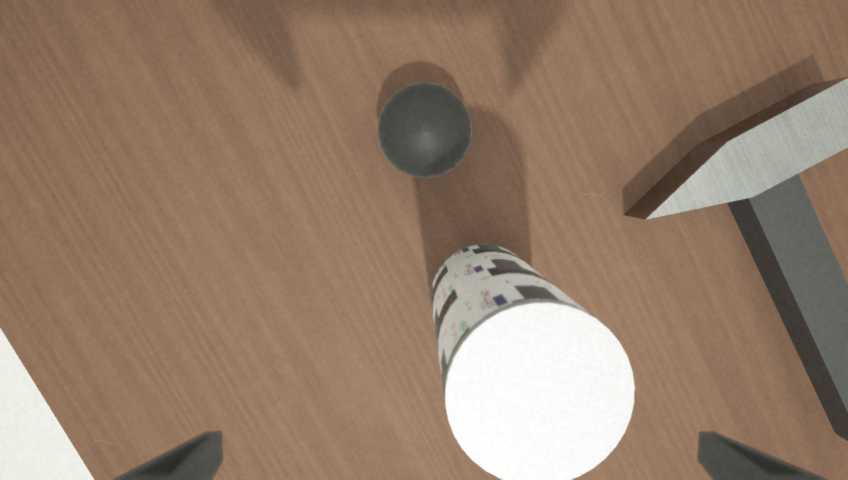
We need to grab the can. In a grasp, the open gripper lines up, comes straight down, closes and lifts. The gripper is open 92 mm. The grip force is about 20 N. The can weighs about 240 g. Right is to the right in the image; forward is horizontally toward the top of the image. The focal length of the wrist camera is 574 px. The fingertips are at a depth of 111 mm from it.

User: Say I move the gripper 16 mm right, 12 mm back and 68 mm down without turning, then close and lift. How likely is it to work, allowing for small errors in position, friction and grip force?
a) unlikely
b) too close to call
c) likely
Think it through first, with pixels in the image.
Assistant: Open fingertips: [347, 378] and [640, 379]
Their height above the table: 115 mm
Way in: clear.
The fingers overlap it by 19 mm from their tips.
Width at the pads: 54 mm
Once gripped, the pads press on it head-on.
Weight: about 240 g
Center of mass: [502, 330], 2 mm horizontally from the middle of where it's gripped
The pads can hold that.
Answer: c

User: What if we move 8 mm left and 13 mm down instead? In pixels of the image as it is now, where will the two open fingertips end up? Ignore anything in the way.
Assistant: [202, 418] and [631, 418]

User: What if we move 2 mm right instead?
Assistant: [233, 444] and [708, 444]

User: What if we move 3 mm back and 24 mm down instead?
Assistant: [256, 408] and [647, 409]

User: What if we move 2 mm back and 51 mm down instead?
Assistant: [282, 366] and [609, 367]

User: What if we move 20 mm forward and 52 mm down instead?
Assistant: [281, 287] and [610, 289]

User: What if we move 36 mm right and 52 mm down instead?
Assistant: [411, 357] and [732, 358]
